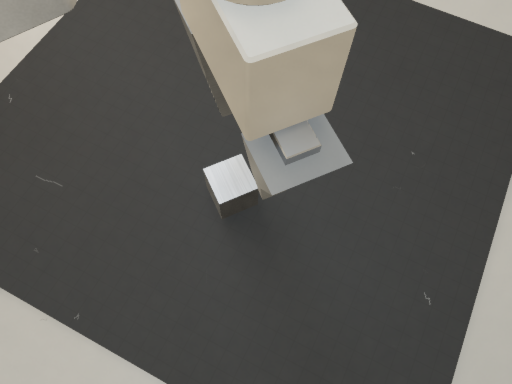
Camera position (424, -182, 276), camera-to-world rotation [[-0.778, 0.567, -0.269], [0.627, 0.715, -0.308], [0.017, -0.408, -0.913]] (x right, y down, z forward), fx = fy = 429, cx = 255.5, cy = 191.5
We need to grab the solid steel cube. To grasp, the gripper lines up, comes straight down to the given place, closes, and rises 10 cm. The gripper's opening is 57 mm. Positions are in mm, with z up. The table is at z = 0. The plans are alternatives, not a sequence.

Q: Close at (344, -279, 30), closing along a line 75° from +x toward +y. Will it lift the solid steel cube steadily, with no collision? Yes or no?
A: No

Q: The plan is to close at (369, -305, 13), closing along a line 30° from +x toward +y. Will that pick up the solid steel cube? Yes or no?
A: No

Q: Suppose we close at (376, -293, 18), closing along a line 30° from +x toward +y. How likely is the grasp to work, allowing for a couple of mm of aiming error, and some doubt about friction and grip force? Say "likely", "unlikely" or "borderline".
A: unlikely
